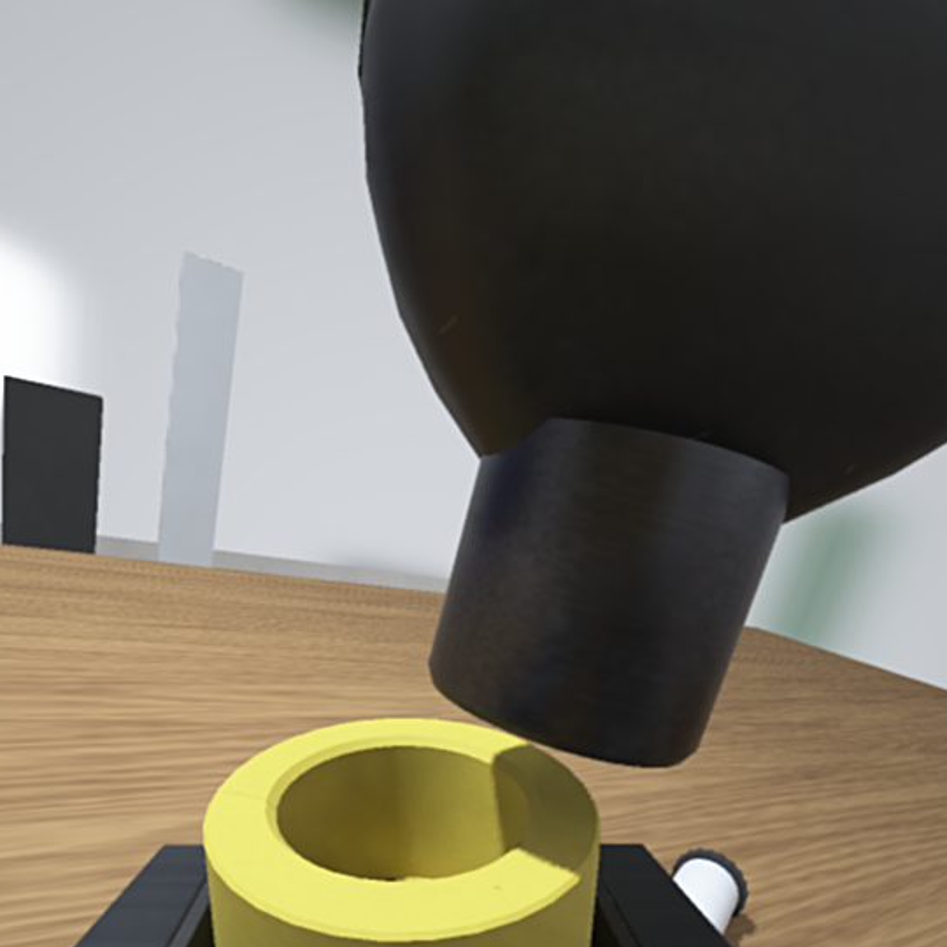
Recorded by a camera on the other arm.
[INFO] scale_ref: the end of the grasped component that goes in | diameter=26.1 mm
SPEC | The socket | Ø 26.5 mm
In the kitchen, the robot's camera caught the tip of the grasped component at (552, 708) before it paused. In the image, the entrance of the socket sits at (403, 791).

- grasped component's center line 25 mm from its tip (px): (633, 450)
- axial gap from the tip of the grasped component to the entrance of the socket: 10.1 mm
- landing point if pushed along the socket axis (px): (546, 799)

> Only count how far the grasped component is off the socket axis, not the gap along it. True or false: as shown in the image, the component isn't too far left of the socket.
True

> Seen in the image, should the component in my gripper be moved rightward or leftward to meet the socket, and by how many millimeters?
Leftward, 14.9 mm

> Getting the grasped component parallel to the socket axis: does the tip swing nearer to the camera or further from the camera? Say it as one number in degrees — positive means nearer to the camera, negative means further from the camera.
-5

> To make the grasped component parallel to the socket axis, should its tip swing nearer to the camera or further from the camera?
further
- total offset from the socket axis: 14.9 mm
